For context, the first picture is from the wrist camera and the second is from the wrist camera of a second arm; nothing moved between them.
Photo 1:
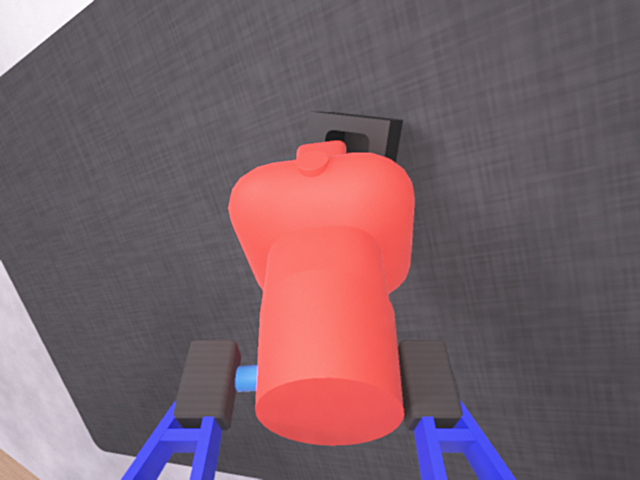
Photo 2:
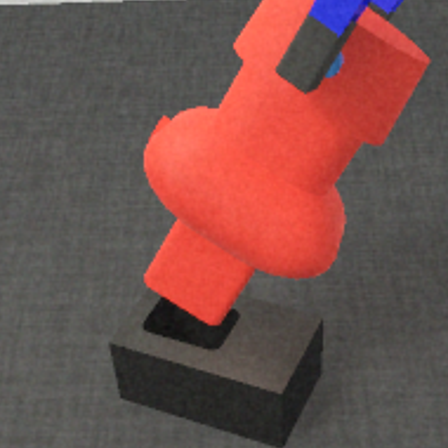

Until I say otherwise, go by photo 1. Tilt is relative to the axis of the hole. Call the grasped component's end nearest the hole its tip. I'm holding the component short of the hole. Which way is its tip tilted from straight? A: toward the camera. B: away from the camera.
B
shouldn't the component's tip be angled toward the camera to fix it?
yes
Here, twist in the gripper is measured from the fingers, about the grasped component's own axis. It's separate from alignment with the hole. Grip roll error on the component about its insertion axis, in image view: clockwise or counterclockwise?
counterclockwise
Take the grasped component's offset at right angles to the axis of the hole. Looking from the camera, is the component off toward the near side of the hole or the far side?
Far side
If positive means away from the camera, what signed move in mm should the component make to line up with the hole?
-3.0 mm
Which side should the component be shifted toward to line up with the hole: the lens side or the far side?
the lens side
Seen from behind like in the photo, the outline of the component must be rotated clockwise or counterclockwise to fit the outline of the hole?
clockwise
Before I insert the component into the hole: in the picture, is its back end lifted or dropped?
Dropped
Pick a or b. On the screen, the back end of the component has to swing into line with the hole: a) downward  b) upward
b
